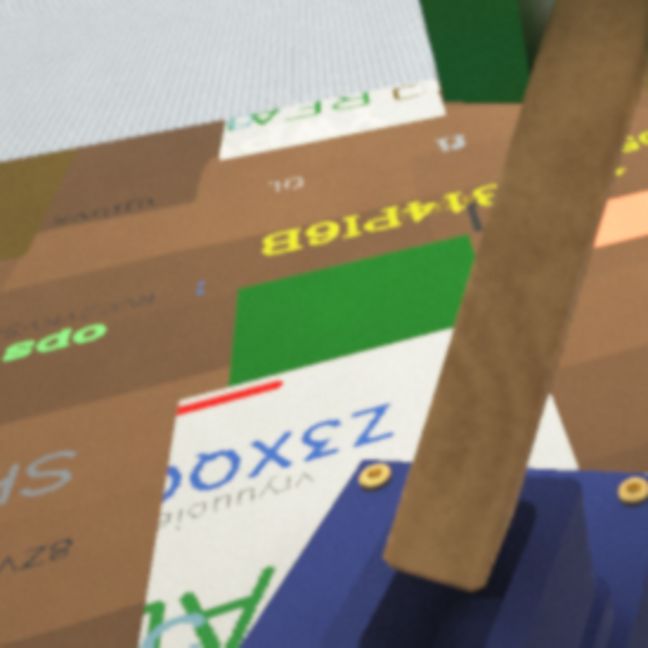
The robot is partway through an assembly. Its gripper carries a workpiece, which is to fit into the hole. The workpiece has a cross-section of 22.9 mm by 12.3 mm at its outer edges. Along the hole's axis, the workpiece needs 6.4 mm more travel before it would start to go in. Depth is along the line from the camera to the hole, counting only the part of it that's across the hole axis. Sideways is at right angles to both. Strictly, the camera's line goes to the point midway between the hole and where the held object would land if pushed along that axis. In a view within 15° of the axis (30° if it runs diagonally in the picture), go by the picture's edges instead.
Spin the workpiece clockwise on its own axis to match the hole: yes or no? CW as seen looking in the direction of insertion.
yes
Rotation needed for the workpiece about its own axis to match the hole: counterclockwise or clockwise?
clockwise
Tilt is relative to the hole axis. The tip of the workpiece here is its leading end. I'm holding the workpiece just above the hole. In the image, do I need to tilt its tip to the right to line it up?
Yes
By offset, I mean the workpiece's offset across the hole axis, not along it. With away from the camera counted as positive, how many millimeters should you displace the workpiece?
0.8 mm
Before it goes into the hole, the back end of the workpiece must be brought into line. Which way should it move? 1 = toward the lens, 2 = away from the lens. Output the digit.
1
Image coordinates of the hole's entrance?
(453, 574)
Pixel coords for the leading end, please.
(451, 537)
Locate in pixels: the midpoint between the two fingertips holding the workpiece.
(613, 52)
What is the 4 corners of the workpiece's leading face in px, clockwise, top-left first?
(432, 490), (507, 512), (474, 592), (386, 566)
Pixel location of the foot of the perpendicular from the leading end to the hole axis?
(446, 534)
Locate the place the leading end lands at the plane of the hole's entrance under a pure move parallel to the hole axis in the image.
(459, 577)
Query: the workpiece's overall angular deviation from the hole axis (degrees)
29
